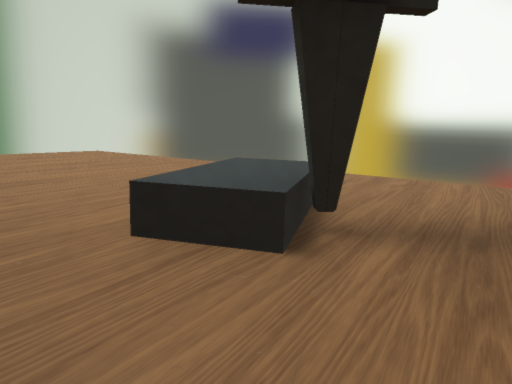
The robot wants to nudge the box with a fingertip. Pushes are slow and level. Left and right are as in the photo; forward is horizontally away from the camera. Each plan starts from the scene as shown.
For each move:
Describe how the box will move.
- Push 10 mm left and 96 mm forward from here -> It slides, and turns counterclockwise by about 10° (seen from above).
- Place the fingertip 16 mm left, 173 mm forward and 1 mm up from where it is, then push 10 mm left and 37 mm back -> It slides along with almost no turn.
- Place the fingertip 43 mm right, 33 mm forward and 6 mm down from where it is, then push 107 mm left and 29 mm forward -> It slides along with almost no turn.
